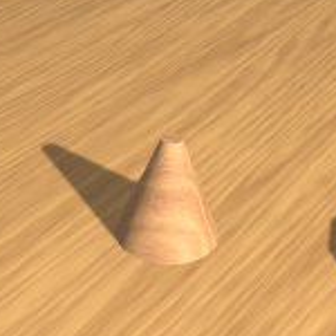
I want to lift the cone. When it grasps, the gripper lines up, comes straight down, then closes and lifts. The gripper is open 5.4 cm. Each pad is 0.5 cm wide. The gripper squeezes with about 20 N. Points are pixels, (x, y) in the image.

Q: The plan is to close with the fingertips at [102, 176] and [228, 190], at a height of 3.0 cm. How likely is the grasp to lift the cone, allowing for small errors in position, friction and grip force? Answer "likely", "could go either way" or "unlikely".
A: could go either way
